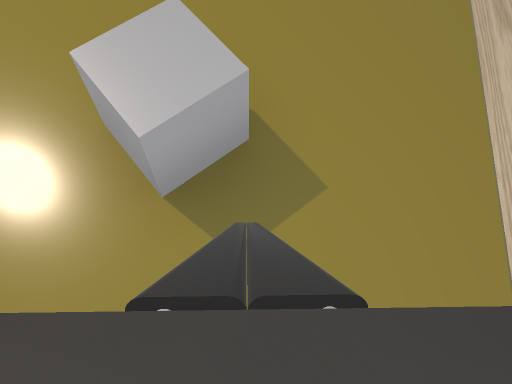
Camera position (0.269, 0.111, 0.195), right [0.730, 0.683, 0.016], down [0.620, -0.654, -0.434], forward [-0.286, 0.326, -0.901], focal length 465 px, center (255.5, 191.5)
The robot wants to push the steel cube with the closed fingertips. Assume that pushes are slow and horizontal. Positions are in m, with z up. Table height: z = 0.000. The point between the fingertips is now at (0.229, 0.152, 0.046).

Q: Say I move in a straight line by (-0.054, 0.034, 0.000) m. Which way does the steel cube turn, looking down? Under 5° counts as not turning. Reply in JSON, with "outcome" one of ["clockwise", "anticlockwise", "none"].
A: {"outcome": "anticlockwise"}

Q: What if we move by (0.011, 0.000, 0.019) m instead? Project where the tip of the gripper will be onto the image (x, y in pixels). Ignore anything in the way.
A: (274, 232)

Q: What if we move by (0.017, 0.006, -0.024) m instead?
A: (289, 272)

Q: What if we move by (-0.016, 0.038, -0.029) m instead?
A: (280, 170)
